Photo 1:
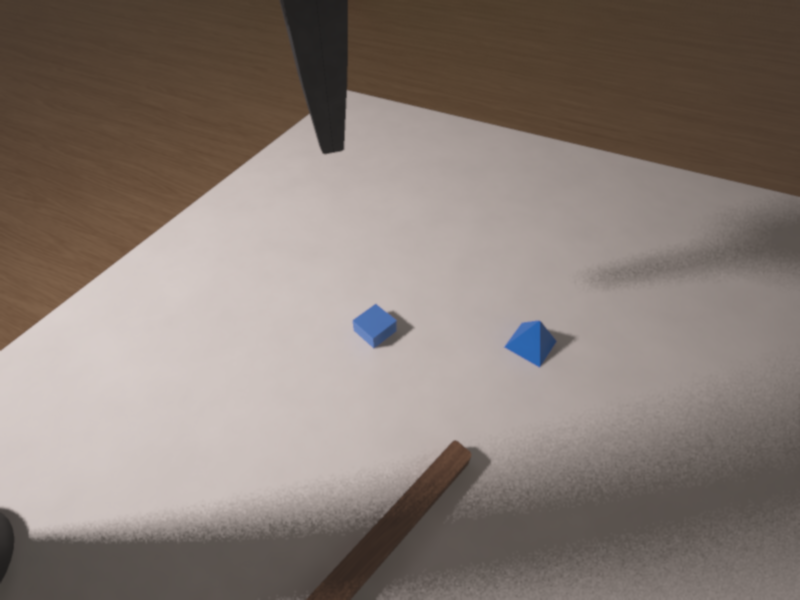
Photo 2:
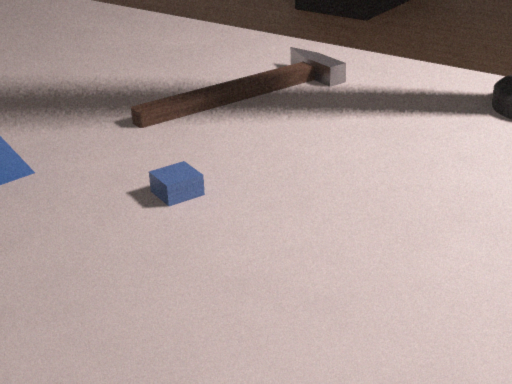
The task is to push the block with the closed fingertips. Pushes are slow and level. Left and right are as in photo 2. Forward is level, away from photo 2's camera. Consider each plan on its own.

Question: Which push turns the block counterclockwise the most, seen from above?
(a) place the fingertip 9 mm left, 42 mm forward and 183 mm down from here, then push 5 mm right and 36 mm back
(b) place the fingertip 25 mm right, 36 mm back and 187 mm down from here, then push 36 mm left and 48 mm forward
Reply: (b)

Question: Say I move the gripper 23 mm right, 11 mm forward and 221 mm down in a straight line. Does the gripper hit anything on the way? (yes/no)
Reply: yes

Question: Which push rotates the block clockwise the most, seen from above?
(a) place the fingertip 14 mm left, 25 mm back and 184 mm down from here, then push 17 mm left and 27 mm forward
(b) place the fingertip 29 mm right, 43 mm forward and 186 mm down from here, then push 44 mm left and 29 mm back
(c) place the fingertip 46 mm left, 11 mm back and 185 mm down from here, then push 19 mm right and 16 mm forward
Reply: (a)
